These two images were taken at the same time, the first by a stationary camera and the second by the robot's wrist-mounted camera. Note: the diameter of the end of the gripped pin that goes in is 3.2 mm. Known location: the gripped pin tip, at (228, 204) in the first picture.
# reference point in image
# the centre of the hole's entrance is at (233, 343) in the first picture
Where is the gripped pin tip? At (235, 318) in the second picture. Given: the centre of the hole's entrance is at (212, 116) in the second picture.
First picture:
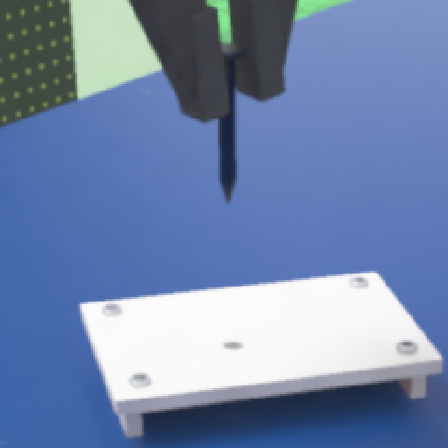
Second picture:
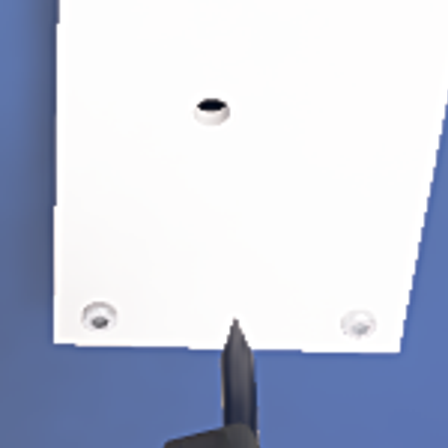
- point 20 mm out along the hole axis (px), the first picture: (231, 249)
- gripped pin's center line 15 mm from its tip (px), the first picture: (227, 126)
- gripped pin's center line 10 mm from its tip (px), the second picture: (239, 406)
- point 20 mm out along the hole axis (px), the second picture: (219, 251)
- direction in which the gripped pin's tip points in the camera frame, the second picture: [0.01, -0.56, 0.83]
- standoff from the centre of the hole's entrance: 28.6 mm
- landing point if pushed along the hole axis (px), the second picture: (222, 115)
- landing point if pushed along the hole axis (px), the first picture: (231, 341)
